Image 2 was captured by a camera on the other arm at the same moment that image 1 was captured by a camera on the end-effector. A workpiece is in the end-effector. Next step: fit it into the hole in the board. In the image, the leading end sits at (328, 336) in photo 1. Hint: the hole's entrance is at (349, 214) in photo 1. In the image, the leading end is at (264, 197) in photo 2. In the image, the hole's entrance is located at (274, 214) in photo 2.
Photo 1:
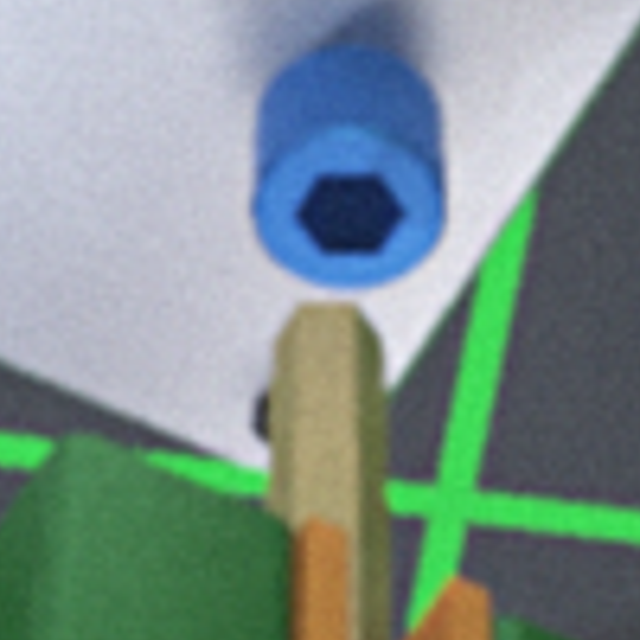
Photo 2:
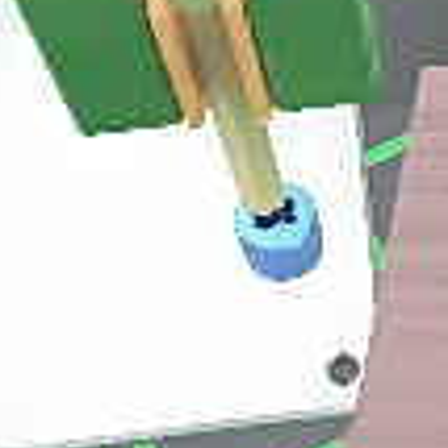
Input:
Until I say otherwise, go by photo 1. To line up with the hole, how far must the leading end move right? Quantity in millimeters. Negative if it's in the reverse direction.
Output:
+1.2

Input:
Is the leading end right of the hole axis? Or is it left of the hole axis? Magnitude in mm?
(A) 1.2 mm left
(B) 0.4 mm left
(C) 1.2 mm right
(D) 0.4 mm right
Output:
A

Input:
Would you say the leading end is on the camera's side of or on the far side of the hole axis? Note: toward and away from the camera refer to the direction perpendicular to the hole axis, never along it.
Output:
Far side

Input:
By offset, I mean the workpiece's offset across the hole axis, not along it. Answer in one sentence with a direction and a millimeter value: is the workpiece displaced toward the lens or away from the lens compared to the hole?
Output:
It is displaced 2.0 mm away from the lens.

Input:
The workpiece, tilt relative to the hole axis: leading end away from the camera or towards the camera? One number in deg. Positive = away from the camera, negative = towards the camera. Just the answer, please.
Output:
0

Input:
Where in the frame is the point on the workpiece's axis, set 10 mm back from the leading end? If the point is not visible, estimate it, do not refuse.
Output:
(327, 466)

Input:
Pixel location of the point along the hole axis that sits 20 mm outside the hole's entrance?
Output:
(351, 464)

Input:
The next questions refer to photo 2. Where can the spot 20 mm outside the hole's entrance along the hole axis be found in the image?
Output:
(246, 126)

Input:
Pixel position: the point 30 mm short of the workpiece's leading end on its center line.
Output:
(217, 51)

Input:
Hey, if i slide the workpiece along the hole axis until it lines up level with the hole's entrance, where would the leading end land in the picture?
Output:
(274, 229)

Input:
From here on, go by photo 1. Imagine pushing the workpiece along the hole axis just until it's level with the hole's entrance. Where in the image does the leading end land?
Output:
(328, 244)
